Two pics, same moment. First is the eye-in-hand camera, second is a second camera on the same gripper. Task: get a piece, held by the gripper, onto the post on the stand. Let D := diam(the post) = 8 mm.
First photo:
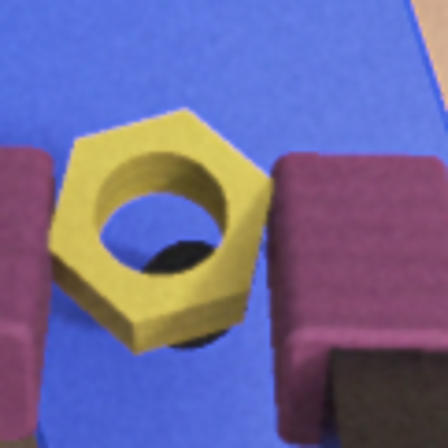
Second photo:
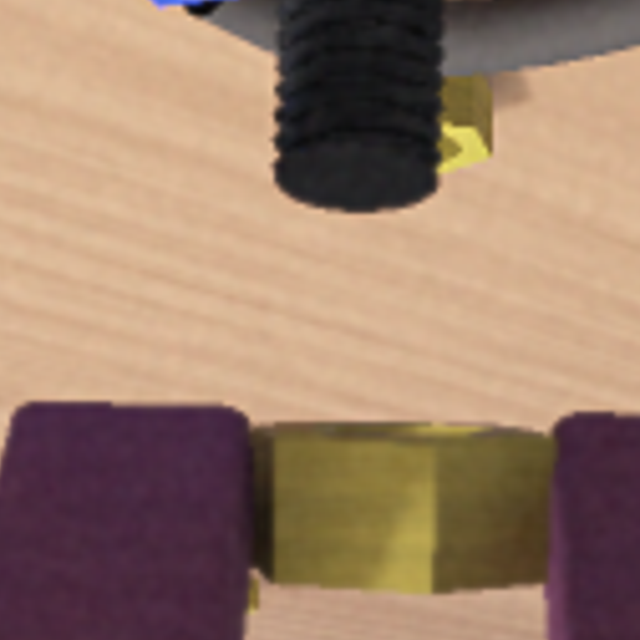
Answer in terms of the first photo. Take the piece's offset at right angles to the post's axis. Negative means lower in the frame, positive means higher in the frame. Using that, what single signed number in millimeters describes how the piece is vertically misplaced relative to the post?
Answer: +2.2 mm
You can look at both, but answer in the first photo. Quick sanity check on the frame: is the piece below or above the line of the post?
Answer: Above
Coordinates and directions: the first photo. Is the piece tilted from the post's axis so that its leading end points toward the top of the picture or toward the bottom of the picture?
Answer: Down
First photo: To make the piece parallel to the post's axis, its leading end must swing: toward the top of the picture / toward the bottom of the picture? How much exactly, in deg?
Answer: Up, 17.2°
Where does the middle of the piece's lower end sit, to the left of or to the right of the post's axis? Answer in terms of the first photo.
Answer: Left
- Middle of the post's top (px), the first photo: [190, 293]
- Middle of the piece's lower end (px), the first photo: [160, 252]
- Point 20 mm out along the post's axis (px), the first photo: [197, 278]
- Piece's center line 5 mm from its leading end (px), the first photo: [160, 223]
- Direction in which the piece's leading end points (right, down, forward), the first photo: [0.01, 0.35, 0.94]
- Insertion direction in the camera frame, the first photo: [0.02, 0.06, 1.00]
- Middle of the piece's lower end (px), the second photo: [400, 428]
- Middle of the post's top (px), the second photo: [357, 185]
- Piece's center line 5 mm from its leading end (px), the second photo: [398, 536]
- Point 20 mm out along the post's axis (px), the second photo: [346, 613]
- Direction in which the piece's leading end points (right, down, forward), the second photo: [0.02, -0.99, -0.11]
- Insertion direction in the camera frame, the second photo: [0.02, -0.98, 0.19]
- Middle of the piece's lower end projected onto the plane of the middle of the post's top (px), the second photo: [405, 203]
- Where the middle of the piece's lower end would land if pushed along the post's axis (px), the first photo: [160, 262]
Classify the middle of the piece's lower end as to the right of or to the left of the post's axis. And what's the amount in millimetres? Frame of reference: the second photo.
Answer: Right, 2.3 mm
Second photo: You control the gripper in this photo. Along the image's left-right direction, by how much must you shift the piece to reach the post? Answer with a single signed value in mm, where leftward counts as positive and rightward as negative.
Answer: +2.3 mm
